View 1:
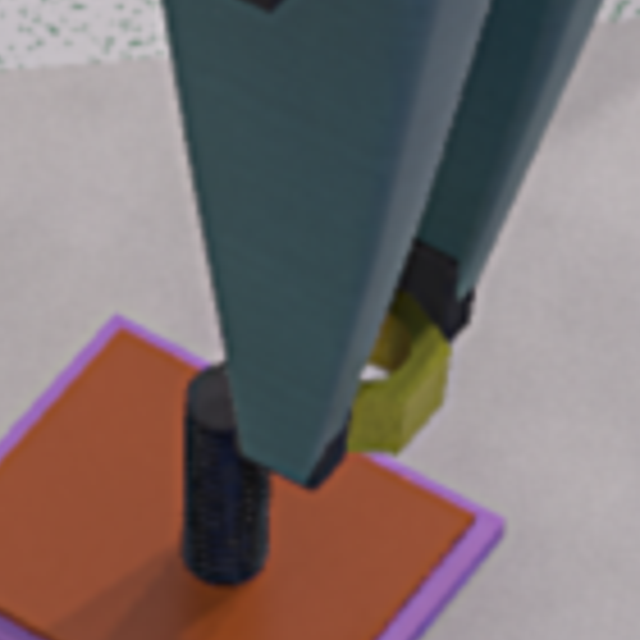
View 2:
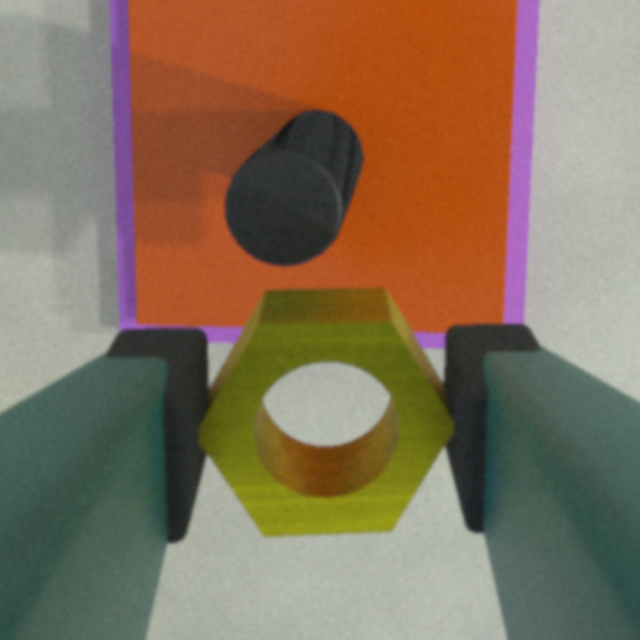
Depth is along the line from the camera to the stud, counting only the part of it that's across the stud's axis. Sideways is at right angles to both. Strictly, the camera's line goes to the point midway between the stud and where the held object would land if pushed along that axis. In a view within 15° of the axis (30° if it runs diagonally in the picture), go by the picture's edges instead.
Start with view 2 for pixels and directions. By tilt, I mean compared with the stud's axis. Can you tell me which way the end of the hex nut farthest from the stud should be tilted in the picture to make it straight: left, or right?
Left
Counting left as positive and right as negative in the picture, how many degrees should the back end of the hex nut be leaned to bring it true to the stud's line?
5°
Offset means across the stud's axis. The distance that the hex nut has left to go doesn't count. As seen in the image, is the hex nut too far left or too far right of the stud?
Too far right
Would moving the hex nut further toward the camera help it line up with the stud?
Yes
